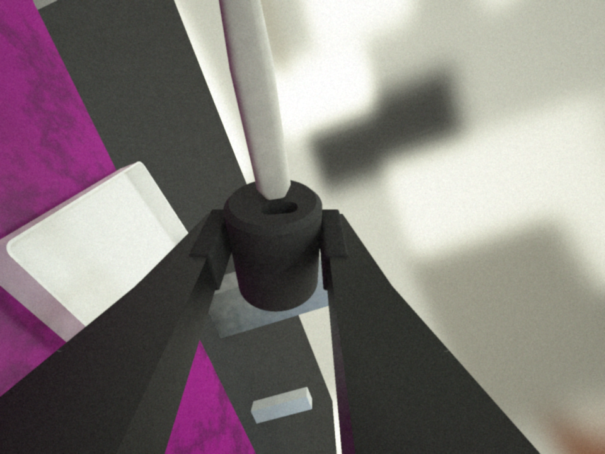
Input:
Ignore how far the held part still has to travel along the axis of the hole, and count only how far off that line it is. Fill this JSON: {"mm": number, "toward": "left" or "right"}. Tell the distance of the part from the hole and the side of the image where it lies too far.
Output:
{"mm": 0.9, "toward": "left"}
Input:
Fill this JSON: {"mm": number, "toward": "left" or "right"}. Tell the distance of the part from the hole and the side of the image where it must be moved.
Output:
{"mm": 0.9, "toward": "right"}
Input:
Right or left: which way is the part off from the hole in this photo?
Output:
It's off to the left.
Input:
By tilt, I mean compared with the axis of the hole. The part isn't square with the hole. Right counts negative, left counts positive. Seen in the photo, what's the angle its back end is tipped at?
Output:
6°
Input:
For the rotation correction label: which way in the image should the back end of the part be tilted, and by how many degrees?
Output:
Right, 6°
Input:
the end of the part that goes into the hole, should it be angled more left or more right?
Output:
left
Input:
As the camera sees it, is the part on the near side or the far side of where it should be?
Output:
the far side
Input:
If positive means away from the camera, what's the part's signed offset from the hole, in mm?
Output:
+5.7 mm
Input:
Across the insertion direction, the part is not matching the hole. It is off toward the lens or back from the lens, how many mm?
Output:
Back from the lens, 5.7 mm.
